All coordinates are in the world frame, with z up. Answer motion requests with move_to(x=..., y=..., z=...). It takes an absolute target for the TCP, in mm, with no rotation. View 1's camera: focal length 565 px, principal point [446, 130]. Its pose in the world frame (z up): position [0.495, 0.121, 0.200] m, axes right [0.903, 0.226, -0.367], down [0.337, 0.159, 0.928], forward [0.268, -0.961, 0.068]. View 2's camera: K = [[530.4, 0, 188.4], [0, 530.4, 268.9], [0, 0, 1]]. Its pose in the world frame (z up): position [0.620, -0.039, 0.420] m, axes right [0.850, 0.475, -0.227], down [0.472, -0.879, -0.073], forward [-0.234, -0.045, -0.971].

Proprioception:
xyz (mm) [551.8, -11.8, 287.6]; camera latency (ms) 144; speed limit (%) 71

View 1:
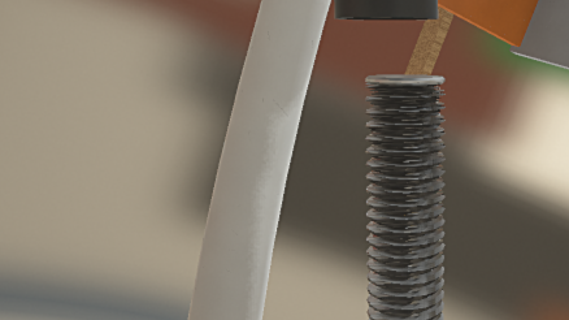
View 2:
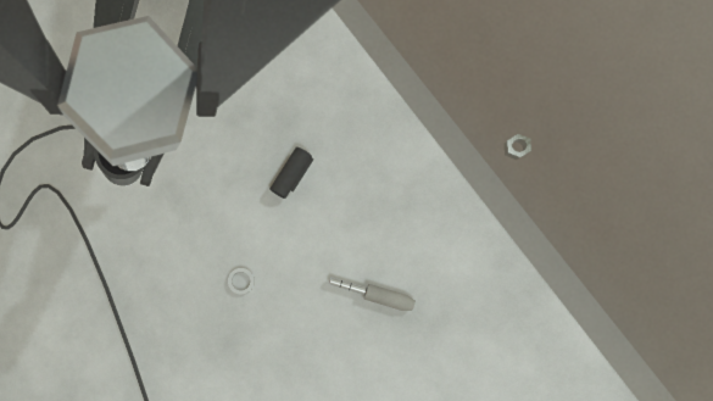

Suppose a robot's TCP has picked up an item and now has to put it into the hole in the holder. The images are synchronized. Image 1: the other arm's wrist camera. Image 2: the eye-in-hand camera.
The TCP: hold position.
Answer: move_to(x=551.8, y=-11.8, z=287.6)
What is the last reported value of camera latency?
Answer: 144 ms
